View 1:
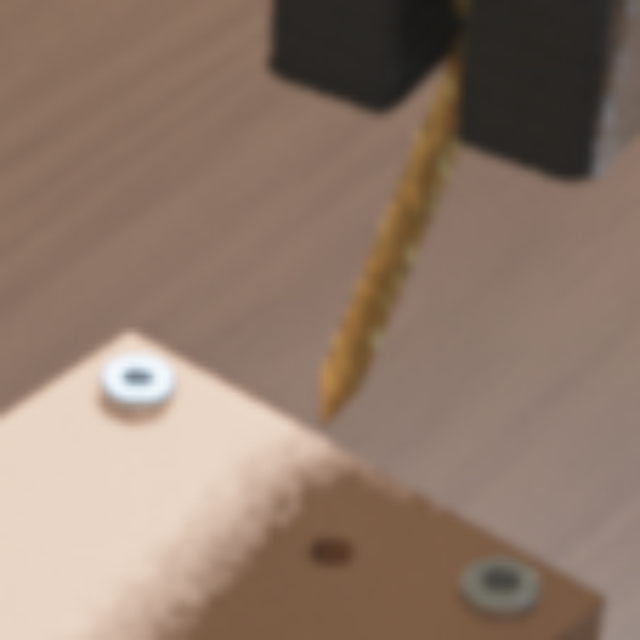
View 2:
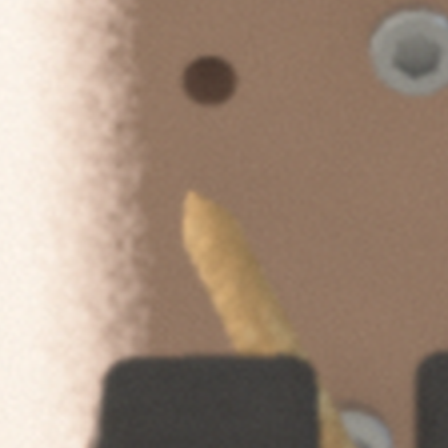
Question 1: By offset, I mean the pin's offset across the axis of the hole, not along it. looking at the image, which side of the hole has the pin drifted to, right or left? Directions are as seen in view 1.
left
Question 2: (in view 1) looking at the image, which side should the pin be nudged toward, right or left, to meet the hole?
right
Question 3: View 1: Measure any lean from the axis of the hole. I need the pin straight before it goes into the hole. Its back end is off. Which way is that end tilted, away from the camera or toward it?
Toward the camera.
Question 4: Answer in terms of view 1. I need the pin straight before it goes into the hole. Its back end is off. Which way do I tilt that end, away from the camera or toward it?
Away from the camera.
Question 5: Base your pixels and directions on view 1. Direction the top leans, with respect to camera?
Toward the camera.
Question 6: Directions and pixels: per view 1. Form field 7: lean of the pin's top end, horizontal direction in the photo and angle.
Right, 13°
